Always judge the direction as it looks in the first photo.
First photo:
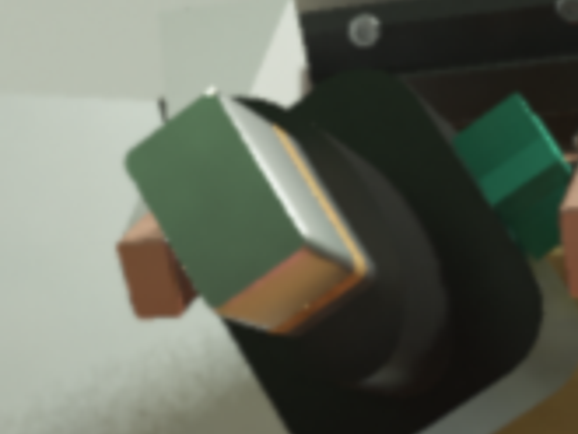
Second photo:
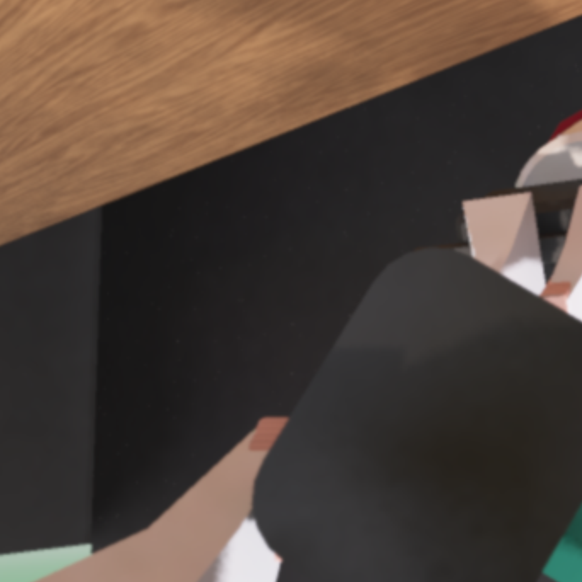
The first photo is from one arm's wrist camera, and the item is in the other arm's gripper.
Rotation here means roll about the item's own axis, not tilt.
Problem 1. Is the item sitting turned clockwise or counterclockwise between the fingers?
Counterclockwise
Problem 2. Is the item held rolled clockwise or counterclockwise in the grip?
Counterclockwise
